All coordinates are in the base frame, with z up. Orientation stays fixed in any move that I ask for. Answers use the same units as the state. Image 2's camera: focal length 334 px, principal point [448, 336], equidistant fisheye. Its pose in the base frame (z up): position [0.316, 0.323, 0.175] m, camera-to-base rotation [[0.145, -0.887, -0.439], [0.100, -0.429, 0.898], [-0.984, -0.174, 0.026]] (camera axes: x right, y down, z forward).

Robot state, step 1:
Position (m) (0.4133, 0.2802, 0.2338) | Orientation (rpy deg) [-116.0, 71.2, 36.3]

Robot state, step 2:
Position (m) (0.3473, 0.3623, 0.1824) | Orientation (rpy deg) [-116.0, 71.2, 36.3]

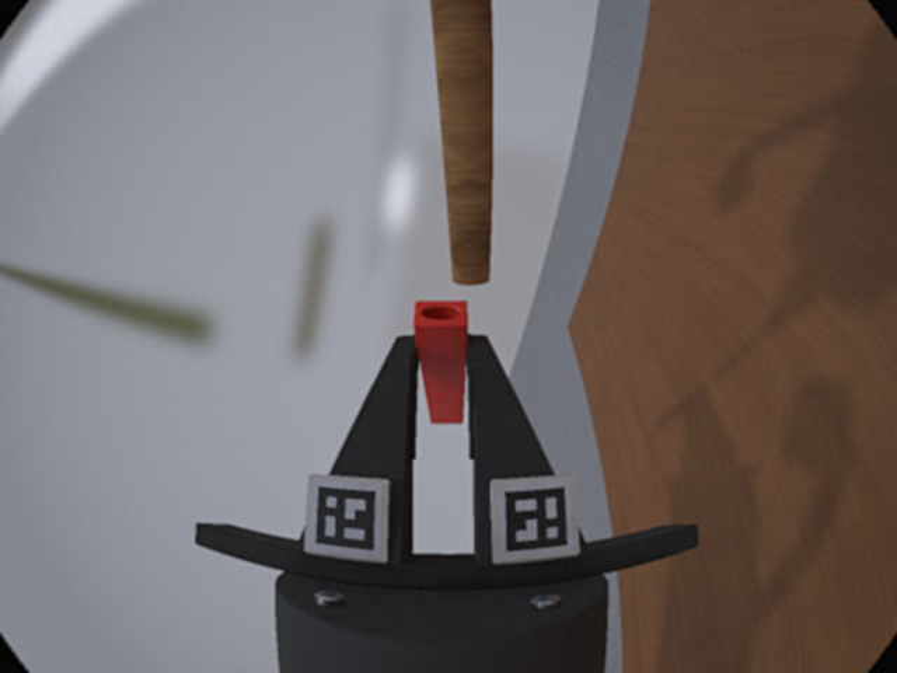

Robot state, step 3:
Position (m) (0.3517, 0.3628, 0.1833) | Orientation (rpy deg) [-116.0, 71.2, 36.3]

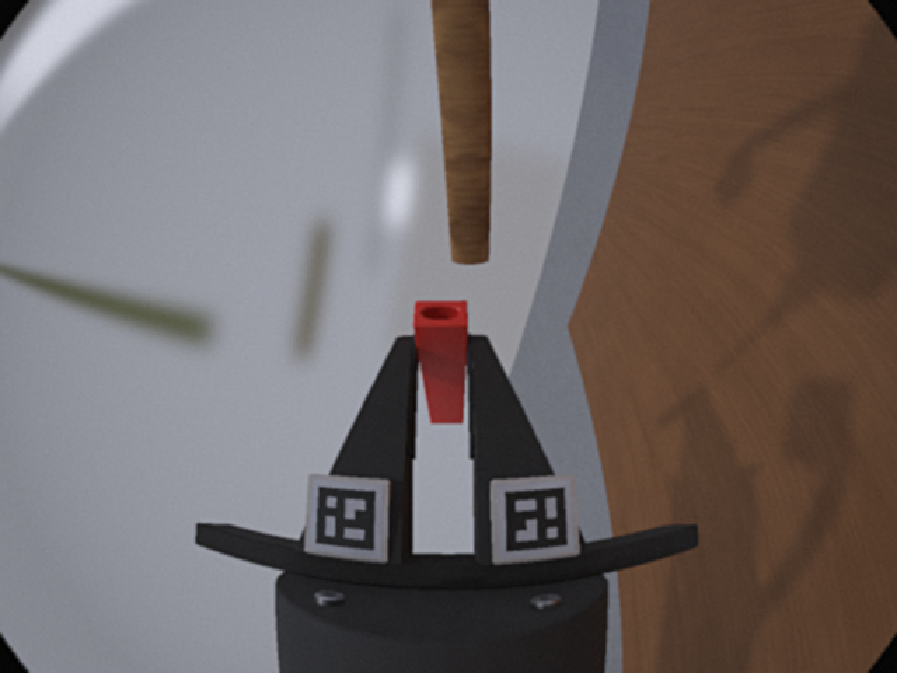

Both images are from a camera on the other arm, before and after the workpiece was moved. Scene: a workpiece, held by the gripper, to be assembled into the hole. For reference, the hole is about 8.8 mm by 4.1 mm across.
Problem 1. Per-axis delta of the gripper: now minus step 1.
(-0.0616, 0.0826, -0.0505)
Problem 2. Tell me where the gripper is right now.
(0.3517, 0.3628, 0.1833)
